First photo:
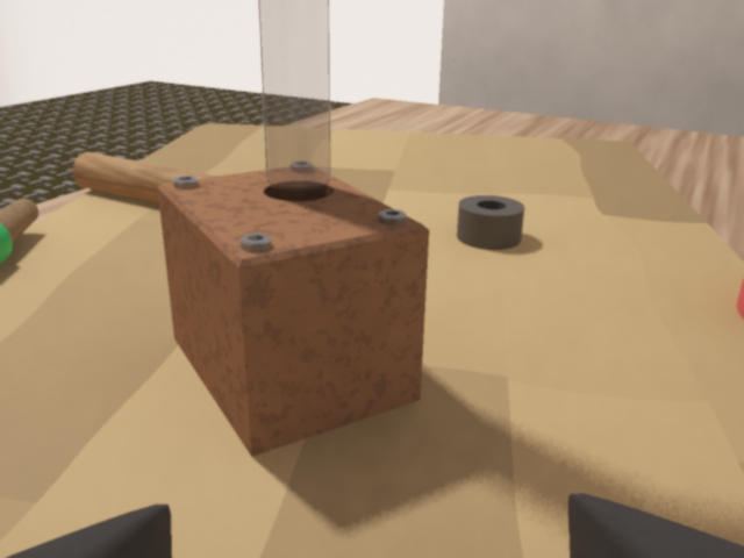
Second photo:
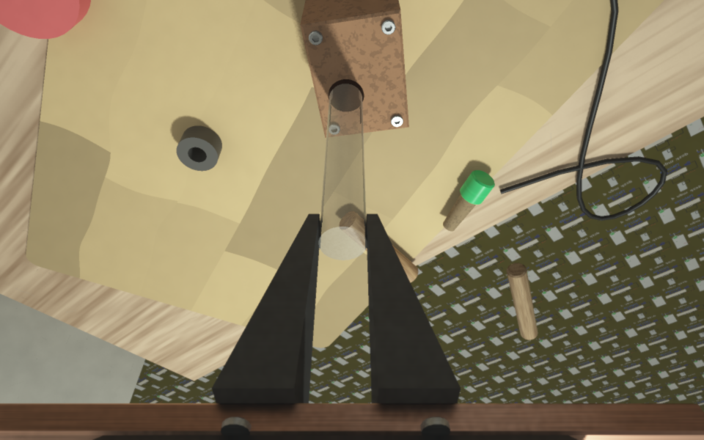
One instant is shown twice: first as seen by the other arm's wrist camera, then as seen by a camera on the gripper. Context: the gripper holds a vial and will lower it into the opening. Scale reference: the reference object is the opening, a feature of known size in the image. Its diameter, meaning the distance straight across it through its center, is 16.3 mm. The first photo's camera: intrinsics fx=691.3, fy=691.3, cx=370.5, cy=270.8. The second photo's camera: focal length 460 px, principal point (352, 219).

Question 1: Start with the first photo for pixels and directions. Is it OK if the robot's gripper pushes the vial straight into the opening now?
Yes. It's lined up and straight, so push it straight in.
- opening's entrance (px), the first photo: (298, 190)
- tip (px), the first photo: (298, 182)
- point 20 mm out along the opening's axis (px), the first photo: (296, 103)
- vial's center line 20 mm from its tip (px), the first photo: (296, 94)
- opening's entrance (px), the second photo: (346, 95)
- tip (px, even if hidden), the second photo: (345, 98)
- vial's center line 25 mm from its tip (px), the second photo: (345, 128)
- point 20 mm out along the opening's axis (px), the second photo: (345, 119)
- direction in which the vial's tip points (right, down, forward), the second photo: [0.00, -0.69, 0.73]
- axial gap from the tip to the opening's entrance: 2.0 mm
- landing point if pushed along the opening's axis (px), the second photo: (345, 95)
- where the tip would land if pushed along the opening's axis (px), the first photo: (299, 190)
